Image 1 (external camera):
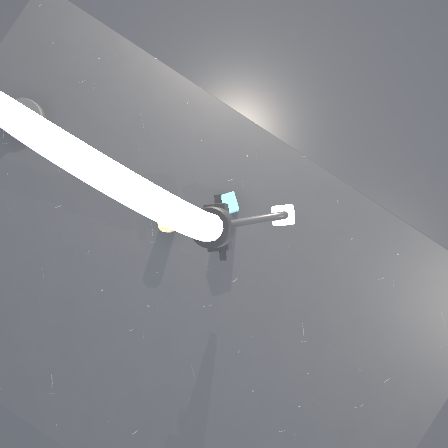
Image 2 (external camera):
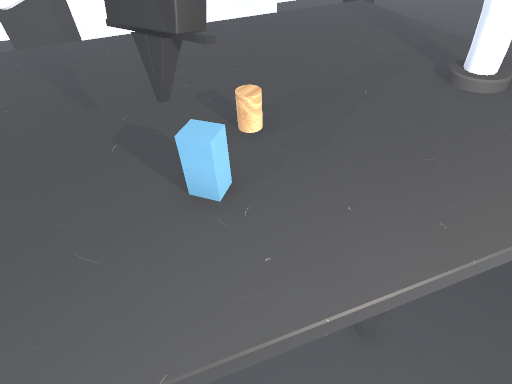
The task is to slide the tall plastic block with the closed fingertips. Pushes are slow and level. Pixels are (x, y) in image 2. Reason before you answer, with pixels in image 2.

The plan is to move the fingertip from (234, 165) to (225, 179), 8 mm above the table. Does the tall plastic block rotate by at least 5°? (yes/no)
Center of mass: (205, 161)
Looking along the push, its line passes 15 mm left of the center of mass.
Pushing on the left turns it clockwise.
Answer: yes
